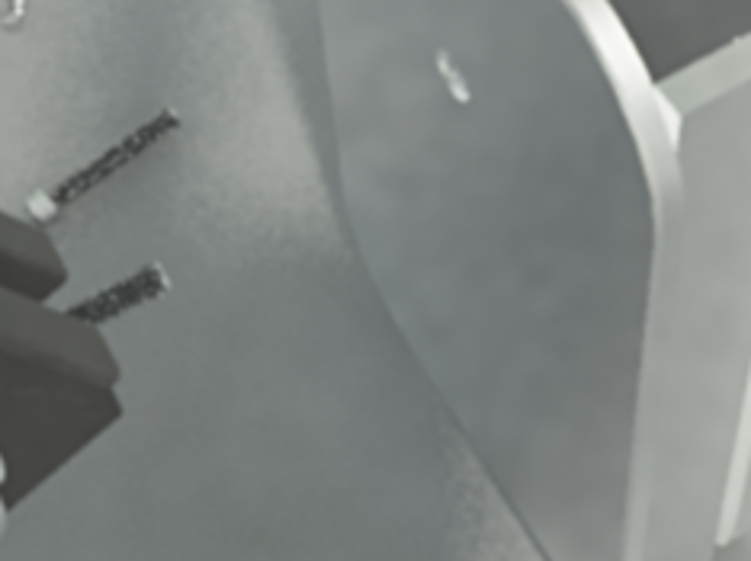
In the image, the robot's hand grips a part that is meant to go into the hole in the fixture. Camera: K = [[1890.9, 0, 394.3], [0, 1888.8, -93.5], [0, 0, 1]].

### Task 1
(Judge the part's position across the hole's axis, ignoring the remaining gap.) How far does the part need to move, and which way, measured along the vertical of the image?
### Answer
3.8 mm toward the top
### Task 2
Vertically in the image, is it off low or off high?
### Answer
Low
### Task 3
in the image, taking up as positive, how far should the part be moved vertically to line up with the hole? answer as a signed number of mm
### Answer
+3.8 mm
